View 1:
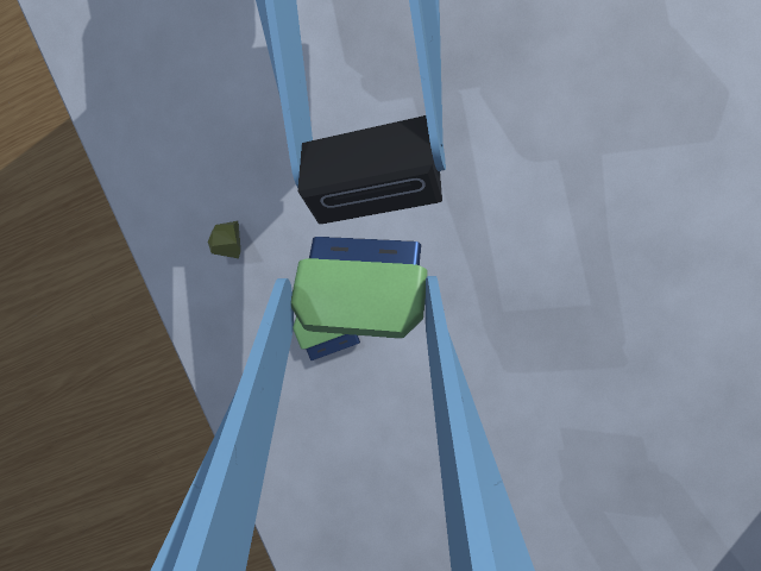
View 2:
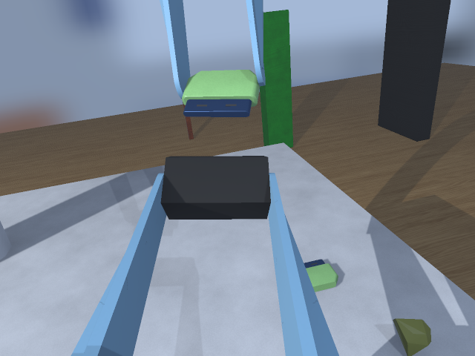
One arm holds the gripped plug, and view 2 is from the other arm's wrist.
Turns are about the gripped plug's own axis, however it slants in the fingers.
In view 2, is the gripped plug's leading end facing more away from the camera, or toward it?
Toward
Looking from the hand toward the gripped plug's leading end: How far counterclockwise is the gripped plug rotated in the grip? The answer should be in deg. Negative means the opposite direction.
+6
